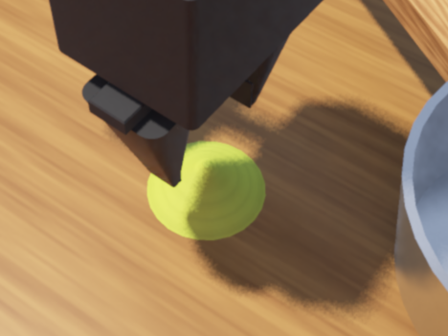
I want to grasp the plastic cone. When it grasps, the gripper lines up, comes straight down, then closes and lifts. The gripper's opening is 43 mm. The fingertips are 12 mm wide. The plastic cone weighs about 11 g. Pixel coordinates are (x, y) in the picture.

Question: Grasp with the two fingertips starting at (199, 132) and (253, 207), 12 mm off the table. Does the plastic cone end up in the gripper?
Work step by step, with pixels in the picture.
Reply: Way in: clear.
The fingers overlap it by 5 mm from their tips.
They meet a corner or a slope.
That's too steep for friction to hold.
Answer: No.
